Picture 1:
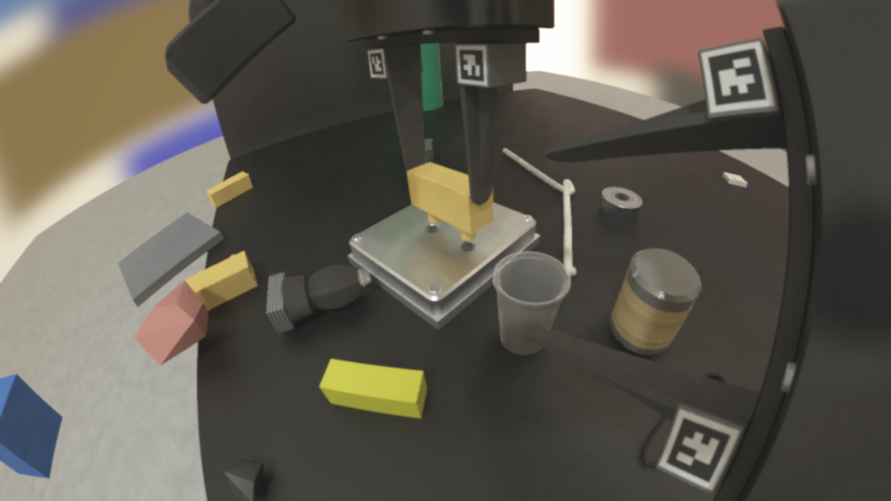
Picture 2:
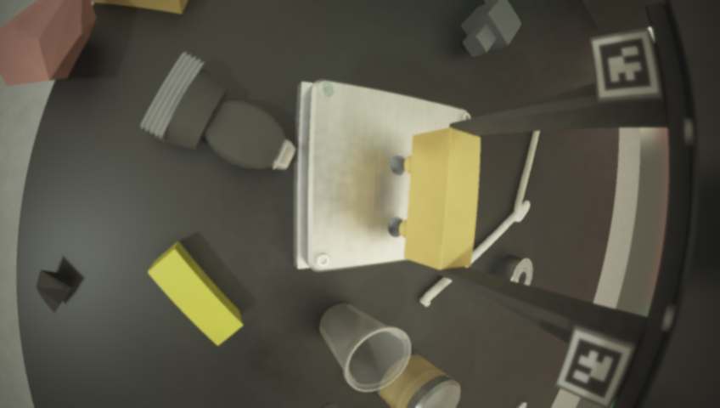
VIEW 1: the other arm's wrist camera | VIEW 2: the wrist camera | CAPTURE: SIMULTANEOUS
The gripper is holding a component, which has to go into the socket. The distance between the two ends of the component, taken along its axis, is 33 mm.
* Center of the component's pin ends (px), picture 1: (451, 228)
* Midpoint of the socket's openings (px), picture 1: (448, 236)
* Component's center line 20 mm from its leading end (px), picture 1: (448, 197)
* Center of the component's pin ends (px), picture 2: (408, 196)
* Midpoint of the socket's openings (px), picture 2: (397, 196)
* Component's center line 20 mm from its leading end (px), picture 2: (439, 198)
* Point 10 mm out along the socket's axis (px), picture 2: (411, 197)
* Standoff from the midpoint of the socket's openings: 5 mm
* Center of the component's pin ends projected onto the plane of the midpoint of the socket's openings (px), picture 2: (402, 196)
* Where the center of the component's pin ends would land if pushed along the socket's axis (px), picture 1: (451, 234)
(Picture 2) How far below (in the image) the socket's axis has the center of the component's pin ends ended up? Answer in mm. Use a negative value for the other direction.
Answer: 0
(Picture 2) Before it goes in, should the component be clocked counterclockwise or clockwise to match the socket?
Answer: counterclockwise
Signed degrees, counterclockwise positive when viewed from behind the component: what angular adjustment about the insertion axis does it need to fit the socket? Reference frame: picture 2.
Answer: +4
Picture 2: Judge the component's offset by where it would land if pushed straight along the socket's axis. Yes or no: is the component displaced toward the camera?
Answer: No
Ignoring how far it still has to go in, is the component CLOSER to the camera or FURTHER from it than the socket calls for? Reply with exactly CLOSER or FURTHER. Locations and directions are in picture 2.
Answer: FURTHER
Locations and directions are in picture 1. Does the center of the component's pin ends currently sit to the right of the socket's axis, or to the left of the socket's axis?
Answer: Right
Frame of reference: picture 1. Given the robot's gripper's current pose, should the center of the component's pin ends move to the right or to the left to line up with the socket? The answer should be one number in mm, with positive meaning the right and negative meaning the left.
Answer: -2
